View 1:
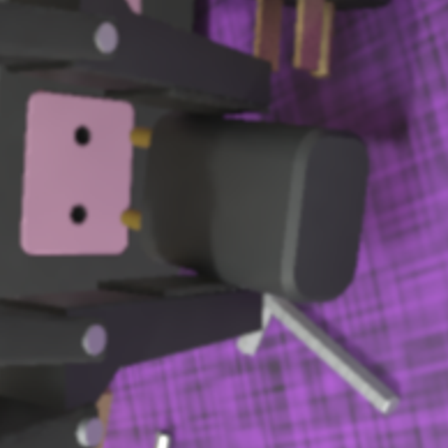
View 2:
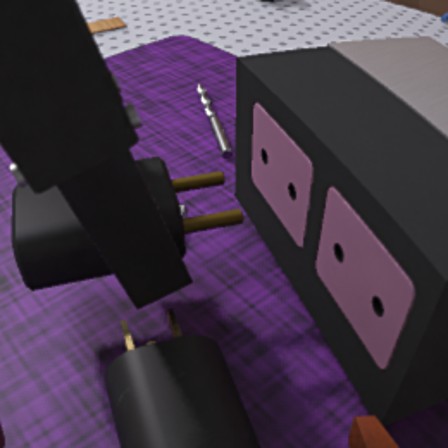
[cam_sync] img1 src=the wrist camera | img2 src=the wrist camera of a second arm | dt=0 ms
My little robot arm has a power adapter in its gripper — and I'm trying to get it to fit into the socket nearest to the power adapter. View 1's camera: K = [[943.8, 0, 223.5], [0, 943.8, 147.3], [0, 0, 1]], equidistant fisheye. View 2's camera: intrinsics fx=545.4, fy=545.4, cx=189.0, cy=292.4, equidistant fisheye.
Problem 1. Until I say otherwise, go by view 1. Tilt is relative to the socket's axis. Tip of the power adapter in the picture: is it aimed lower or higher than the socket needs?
higher
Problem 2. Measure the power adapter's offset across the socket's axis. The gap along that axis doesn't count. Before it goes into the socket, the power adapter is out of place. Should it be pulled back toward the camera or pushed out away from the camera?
Pulled back
